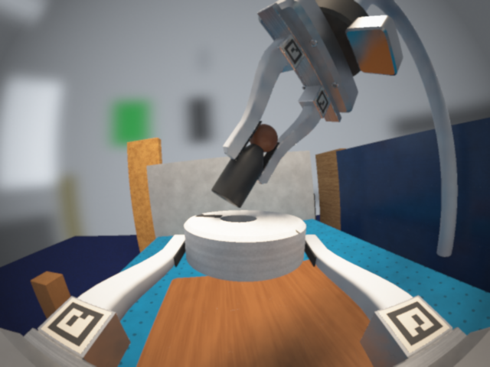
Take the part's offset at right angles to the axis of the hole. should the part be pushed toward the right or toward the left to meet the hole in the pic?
toward the right
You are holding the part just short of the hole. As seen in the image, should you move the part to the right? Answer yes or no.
Yes
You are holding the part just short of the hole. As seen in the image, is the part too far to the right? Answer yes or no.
No
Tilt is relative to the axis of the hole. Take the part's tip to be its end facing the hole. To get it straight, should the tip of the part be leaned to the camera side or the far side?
Lean it 11° to the far side.
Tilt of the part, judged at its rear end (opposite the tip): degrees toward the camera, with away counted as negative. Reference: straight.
-11°
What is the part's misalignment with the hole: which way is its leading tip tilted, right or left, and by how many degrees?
Left, 31 degrees
